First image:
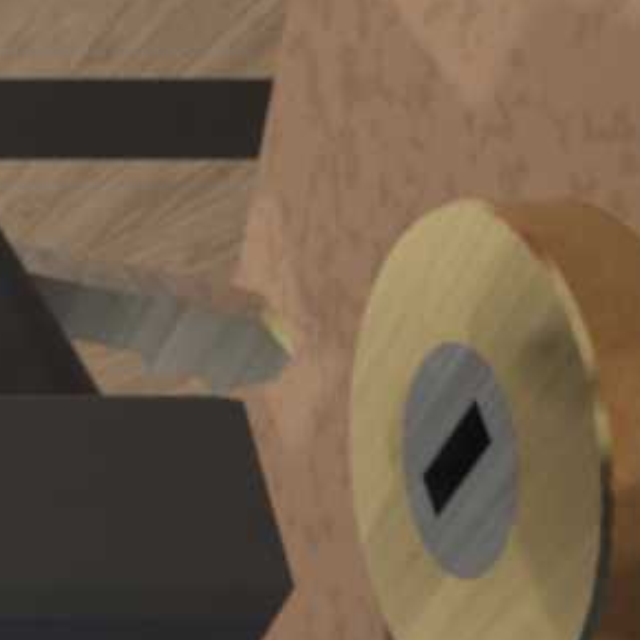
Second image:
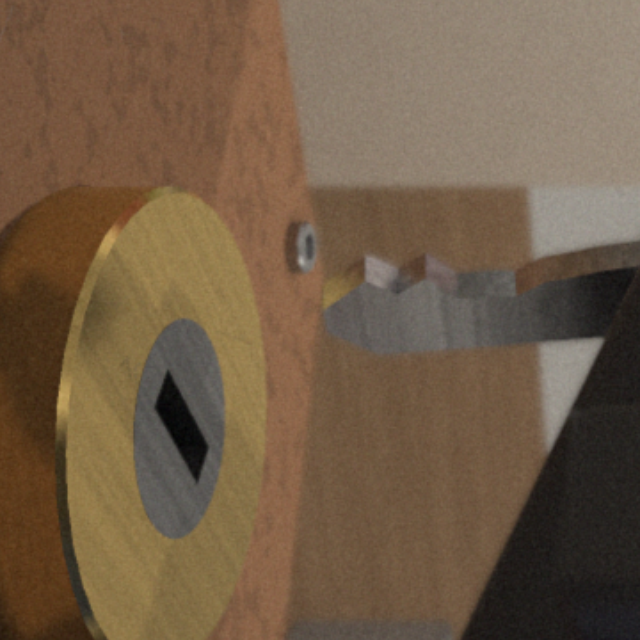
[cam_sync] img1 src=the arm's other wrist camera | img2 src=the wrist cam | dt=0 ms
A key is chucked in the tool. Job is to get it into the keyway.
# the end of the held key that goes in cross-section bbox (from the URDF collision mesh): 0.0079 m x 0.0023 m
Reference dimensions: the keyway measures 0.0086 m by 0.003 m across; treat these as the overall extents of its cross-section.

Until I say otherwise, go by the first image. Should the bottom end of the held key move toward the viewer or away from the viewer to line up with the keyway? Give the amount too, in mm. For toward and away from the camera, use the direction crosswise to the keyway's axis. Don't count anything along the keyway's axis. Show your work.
The first image: tip at x=283, y=353, keyway at x=456, y=459
The second image: tip at x=325, y=308, keyway at x=182, y=427
Let g be the gap along the axis, d the offset away from the first image's camera, and s the offset downward in the first image
s ≈ -6.4 mm
In the first image it looks 9.4 mm out along the axis: 0.9 g + 0.43 d + 0.01 s = 9.4
In the second image it looks -7.9 mm across the axis (down is positive): -0.93 d + 0.36 s = -7.9
Solving: g = 7.6 mm, d = 6.0 mm
Answer: 6.0 mm toward
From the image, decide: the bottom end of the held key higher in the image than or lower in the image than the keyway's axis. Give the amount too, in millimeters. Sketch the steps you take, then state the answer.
Tip at x=283, y=353, keyway at x=456, y=459
Gap along the axis ≈ 7.6 mm
Pushed straight in, it lands at x=405, y=353
Its miss has a component of 106.0 px toward the top of the picture
Scale that way ≈ 16.57 px/mm
Offset = 106.0 / 16.57 = 6.4 mm
Answer: 6.4 mm higher
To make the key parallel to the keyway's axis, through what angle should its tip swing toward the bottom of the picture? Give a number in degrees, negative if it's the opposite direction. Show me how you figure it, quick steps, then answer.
Tip at x=283, y=353
10 mm back along its center line: x=126, y=321
If it were straight, that would be at x=124, y=353
The difference has a component of 32.7 px toward the top of the picture
At about 15.95 px/mm, that's 32.7 / 15.95 = 2.1 mm
Its rear end leans asin(2.1 / 10) = 12° that way, so its tip points toward the bottom of the picture
Answer: -12
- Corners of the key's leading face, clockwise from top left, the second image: x=323, y=283, x=328, y=306, x=327, y=333, x=322, y=310
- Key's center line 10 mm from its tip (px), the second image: x=478, y=298
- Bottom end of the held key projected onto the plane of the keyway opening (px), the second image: x=210, y=308
